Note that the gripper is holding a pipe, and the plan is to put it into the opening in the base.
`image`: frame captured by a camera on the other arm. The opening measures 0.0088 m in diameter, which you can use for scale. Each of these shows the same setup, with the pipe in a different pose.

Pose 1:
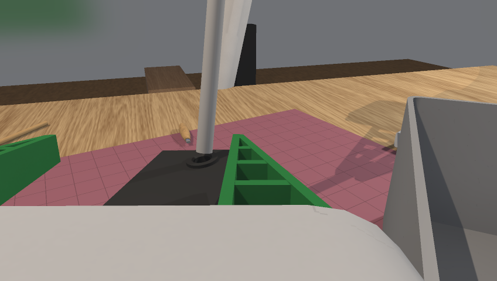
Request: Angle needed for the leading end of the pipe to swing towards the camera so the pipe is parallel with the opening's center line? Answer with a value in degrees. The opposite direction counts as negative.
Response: -9
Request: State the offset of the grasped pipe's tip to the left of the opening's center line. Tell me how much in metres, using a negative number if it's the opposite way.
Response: -0.002
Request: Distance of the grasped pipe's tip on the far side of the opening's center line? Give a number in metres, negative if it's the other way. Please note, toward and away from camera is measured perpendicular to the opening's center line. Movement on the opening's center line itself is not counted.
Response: 0.000
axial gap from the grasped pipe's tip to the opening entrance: 0.003 m

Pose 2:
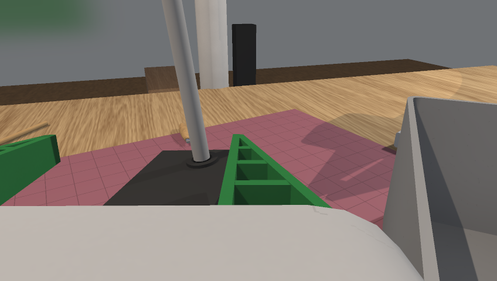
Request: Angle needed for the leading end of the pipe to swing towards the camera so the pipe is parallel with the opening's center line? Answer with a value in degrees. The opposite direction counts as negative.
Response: 0
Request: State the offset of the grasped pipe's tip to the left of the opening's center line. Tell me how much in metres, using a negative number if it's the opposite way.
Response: 0.000
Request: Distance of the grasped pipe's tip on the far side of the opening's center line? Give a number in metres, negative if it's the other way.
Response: 0.000
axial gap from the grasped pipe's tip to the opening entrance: 0.000 m

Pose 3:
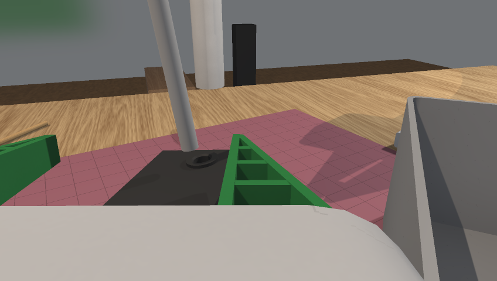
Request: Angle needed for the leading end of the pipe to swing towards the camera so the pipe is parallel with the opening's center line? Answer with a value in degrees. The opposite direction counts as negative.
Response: -1
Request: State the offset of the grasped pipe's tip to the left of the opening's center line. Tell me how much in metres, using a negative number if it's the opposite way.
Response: +0.005
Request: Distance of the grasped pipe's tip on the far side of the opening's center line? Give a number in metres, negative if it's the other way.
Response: -0.004
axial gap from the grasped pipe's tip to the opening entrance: 0.008 m

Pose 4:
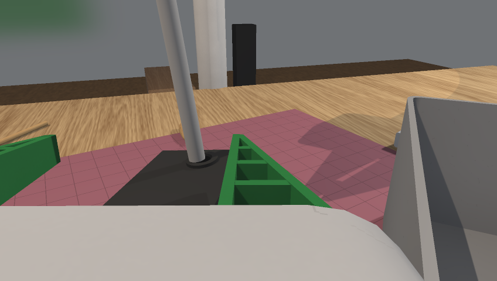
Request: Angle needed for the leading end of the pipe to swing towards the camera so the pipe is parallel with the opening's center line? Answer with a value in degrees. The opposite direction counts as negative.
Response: 0
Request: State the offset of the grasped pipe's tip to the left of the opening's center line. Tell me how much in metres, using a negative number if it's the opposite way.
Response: +0.002
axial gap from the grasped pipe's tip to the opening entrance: 0.000 m

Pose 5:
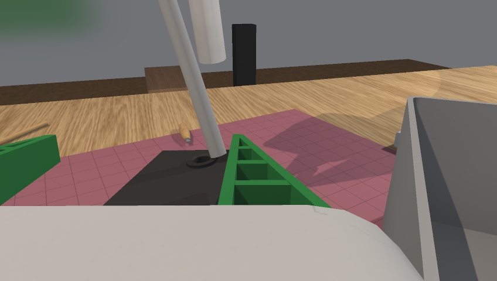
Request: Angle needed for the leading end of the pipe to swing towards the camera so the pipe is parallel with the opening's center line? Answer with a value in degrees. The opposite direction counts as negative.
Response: -12
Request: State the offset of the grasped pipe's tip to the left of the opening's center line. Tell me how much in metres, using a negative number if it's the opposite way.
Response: -0.009
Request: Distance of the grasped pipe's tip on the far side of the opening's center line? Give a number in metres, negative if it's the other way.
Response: -0.003
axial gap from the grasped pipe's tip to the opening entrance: 0.001 m

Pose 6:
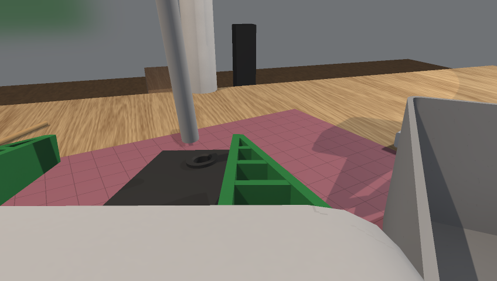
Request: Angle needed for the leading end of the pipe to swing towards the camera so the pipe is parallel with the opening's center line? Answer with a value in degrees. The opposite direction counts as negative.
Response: +9
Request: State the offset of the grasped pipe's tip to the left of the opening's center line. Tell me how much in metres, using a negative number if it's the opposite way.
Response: +0.004
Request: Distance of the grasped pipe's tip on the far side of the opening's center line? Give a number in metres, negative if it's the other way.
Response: -0.003
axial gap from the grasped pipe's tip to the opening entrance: 0.012 m

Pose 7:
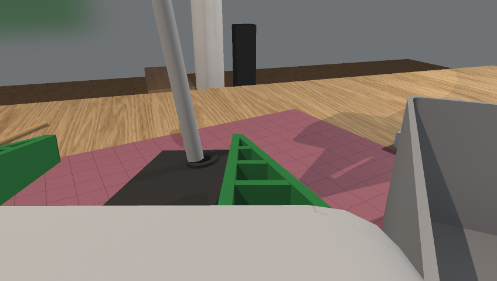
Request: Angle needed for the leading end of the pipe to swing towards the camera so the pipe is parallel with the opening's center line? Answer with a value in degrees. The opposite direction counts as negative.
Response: -3
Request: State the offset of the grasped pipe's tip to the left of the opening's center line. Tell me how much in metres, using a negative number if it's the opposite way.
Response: +0.003
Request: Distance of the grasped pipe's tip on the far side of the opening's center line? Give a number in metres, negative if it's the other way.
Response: 0.000
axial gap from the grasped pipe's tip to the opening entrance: 0.000 m

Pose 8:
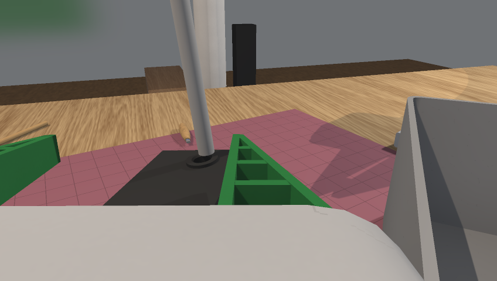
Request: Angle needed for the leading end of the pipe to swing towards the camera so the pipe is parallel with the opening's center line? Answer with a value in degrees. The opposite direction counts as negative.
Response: +1
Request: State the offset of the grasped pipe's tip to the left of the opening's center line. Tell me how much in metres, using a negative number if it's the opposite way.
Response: -0.003
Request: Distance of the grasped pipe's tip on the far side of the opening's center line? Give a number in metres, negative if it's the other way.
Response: +0.003
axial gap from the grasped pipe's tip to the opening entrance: 0.002 m
